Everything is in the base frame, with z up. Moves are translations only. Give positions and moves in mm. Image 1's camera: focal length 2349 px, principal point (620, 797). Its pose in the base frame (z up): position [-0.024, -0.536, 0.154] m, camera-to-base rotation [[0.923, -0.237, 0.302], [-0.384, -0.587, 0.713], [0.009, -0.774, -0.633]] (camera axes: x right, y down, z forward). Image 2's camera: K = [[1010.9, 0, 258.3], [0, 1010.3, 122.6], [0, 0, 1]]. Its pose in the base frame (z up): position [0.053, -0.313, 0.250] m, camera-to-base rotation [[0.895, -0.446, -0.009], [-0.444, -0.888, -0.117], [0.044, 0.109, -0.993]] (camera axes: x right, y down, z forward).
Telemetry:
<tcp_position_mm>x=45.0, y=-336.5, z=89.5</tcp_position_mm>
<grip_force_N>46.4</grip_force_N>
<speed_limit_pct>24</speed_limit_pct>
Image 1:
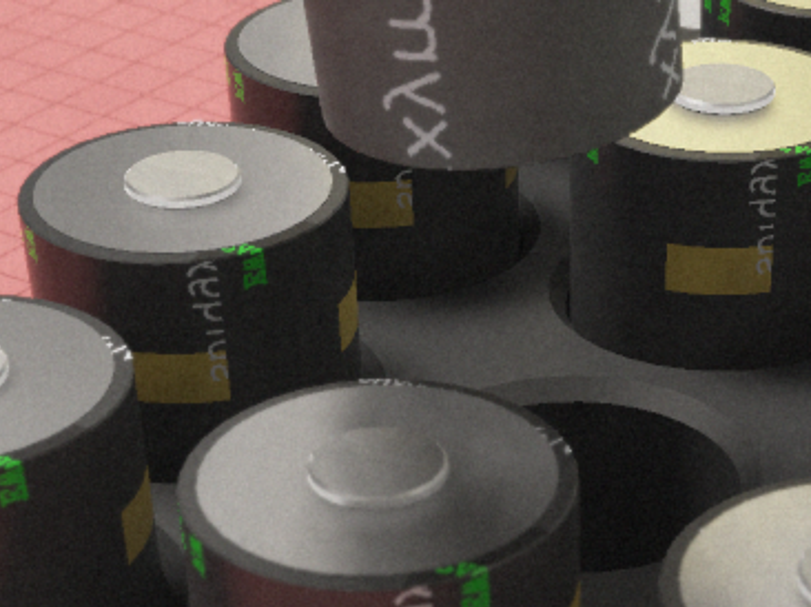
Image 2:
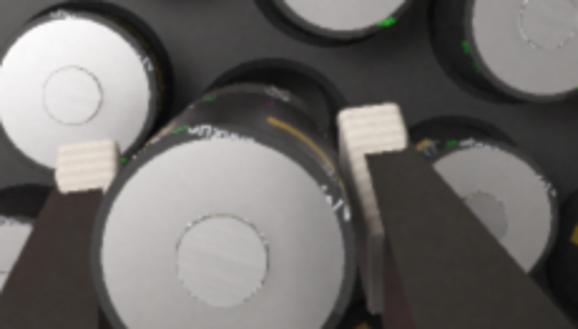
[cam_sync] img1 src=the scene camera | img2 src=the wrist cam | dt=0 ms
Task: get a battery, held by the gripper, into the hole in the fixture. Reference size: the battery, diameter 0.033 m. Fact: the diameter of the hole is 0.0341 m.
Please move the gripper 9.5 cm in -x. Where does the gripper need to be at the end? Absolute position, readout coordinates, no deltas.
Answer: x=-50.0, y=-336.5, z=89.5

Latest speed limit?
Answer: 24%

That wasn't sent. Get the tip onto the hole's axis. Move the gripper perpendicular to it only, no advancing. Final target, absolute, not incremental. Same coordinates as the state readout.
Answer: x=50.8, y=-339.1, z=89.5
